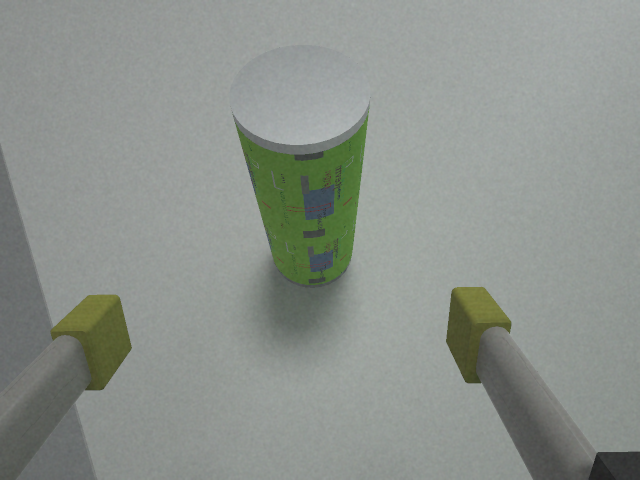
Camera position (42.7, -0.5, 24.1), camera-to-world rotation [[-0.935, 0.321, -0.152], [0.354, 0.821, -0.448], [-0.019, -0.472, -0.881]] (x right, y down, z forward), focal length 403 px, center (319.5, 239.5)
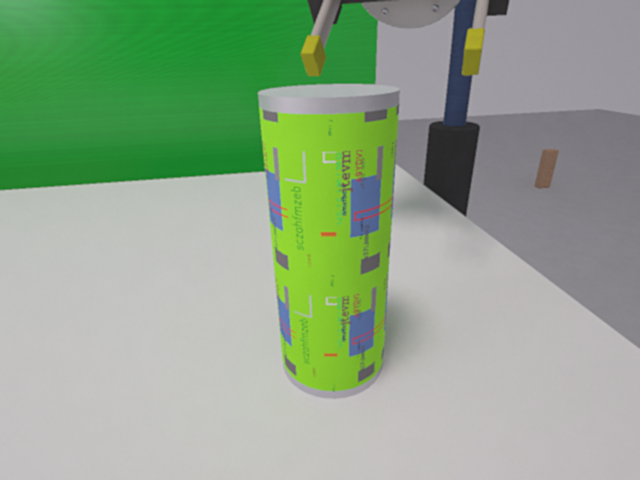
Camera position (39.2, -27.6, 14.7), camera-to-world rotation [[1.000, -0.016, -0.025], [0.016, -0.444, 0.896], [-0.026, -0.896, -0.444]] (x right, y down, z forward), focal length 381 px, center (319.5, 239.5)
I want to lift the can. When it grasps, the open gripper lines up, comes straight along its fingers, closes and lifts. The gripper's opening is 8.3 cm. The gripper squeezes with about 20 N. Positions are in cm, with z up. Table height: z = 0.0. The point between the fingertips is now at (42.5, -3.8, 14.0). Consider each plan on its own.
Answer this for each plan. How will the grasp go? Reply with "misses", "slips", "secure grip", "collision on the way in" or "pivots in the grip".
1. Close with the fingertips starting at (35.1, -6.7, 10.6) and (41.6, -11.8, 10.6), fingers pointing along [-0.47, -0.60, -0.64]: collision on the way in
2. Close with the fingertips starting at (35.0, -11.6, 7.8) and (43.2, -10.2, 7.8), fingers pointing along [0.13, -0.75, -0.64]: secure grip
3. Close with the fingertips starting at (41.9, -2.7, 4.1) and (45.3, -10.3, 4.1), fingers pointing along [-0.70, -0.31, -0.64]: misses
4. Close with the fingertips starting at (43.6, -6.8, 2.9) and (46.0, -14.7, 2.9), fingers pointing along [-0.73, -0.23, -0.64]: misses
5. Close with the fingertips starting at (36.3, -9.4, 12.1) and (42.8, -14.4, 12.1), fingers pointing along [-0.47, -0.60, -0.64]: secure grip
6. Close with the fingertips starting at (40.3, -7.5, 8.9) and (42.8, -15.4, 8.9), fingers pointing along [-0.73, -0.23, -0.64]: slips
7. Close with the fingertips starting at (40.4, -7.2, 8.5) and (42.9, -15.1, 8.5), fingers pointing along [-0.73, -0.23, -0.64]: slips
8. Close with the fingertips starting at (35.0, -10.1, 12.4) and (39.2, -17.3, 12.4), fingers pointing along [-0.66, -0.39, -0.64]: secure grip
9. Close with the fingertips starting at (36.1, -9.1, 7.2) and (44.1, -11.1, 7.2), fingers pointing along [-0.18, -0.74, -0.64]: slips
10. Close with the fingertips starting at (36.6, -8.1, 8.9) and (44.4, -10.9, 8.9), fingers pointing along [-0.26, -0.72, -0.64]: slips
